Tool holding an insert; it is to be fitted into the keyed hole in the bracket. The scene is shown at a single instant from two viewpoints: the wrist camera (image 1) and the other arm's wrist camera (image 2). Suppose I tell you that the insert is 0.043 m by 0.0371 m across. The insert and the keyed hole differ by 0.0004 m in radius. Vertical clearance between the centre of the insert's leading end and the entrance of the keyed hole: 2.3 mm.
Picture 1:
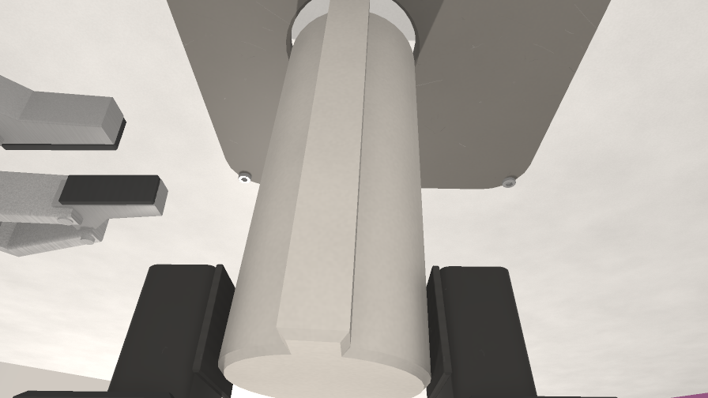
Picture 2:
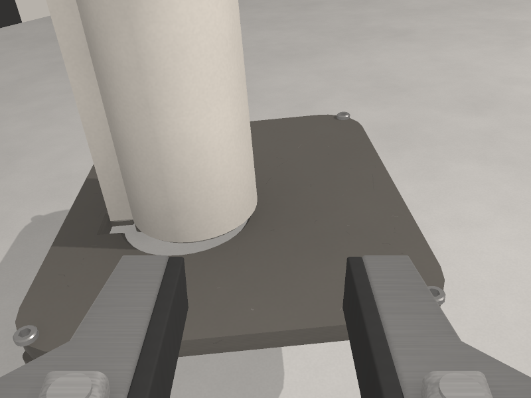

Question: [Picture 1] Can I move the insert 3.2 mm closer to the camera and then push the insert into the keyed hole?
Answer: Yes. It's already straight, so go ahead.
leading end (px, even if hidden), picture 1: (352, 65)
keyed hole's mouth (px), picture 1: (352, 51)
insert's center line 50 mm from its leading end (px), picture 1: (340, 198)
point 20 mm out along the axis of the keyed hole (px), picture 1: (350, 95)
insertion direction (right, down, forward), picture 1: [0.03, -0.80, 0.60]
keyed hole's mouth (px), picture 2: (186, 214)
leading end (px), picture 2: (196, 207)
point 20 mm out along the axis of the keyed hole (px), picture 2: (175, 155)
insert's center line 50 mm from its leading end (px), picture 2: (166, 39)
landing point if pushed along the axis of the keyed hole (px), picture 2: (197, 214)
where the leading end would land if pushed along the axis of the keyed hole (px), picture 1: (352, 61)
